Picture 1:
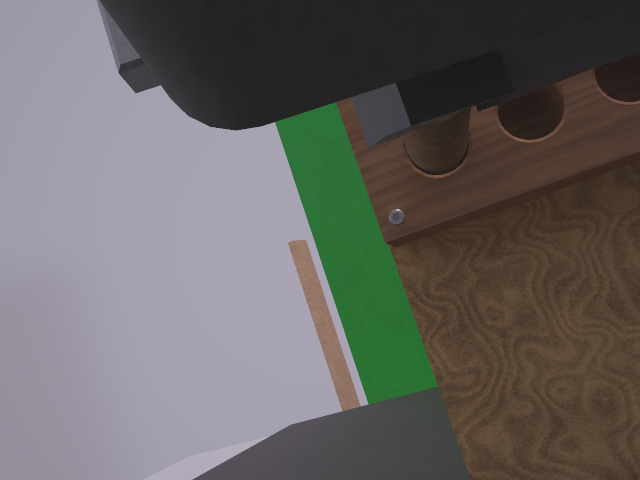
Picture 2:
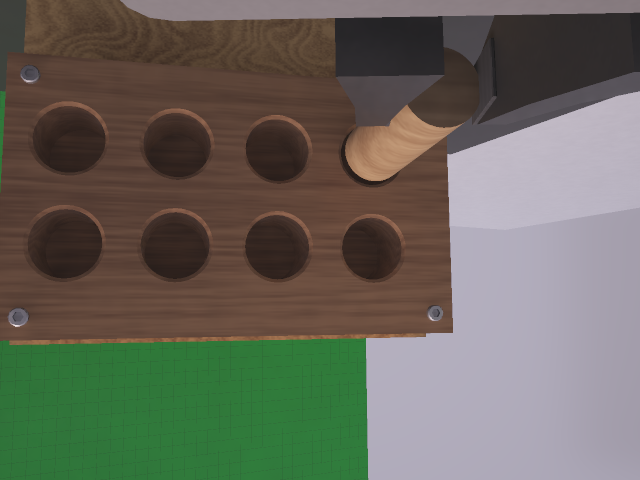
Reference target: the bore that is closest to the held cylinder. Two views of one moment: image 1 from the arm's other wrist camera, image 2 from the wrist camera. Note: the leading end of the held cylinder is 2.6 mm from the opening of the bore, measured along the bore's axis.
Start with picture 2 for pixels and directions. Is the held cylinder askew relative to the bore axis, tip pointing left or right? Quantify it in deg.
Right, 3°
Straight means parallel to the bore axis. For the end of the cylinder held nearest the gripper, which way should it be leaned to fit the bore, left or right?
right
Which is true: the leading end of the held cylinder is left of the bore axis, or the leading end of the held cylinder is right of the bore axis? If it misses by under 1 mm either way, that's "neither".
neither
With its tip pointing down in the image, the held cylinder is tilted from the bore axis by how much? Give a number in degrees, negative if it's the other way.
0
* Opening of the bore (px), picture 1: [437, 144]
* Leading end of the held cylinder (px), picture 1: [436, 142]
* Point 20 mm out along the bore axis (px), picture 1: [431, 126]
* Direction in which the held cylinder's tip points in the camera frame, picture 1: [0.21, 0.08, 0.97]
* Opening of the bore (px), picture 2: [371, 154]
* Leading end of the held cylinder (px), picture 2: [374, 151]
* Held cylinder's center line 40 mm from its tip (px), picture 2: [425, 102]
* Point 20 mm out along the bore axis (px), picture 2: [396, 133]
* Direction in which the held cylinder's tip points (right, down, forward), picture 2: [-0.18, 0.12, 0.98]
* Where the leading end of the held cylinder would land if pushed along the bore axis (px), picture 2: [371, 154]
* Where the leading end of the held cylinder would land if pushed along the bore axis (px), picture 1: [437, 144]
